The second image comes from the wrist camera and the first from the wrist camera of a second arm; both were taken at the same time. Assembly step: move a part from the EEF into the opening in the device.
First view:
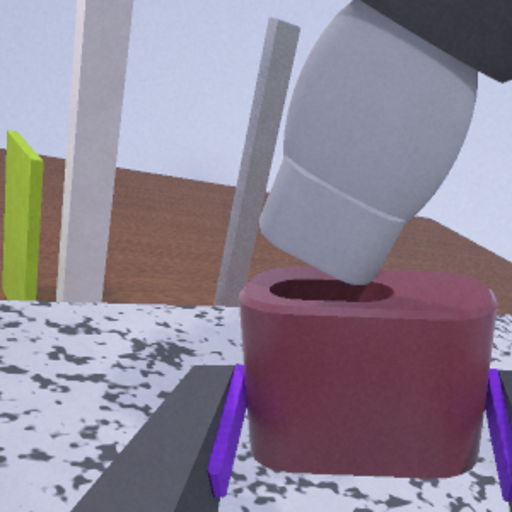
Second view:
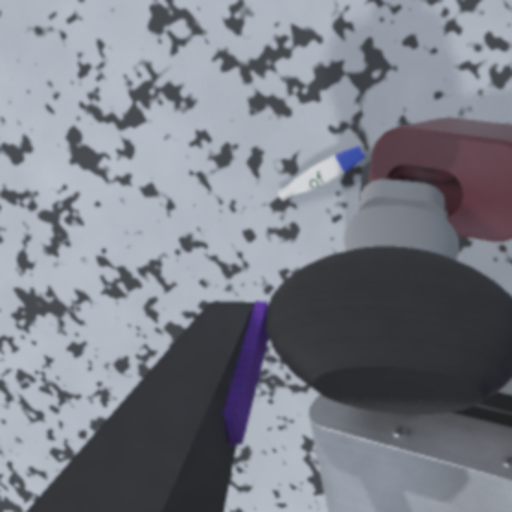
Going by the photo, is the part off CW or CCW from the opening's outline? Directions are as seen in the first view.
It's off 4° CW.
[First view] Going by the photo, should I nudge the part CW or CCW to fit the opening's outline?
Nudge it 4° CCW.
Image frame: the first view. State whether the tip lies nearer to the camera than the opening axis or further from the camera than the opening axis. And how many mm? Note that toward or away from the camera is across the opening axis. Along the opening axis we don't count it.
nearer, 1.5 mm
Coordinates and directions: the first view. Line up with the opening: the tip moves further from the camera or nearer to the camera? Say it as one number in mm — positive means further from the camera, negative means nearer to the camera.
1.5
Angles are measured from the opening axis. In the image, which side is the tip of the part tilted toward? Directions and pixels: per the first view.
Left
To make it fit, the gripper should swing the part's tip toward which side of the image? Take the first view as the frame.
Right
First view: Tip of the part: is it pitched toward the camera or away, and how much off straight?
Away, 12°
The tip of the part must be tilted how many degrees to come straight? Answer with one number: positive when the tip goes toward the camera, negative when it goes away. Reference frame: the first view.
+12°
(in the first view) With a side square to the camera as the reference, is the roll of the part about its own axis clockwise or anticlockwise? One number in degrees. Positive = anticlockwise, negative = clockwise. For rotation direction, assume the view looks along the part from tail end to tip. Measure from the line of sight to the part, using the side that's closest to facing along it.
-2
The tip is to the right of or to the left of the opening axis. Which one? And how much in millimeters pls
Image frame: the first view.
left, 2.2 mm
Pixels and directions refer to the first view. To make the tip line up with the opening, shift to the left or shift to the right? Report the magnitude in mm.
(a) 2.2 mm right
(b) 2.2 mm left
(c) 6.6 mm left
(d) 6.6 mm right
a
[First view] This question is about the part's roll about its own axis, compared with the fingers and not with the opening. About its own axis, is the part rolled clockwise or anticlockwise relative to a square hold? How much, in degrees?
clockwise, 4 degrees
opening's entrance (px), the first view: [331, 289]
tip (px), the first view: [316, 252]
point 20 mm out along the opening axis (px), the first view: [331, 151]
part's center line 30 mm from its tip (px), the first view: [413, 45]
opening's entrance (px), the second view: [423, 191]
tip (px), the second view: [402, 202]
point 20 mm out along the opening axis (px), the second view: [383, 207]
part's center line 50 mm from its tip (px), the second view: [399, 319]
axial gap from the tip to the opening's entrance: 6.2 mm
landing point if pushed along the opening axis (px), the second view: [414, 197]
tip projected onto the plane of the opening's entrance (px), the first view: [317, 292]
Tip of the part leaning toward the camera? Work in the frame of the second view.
No
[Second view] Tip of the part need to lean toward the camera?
Yes
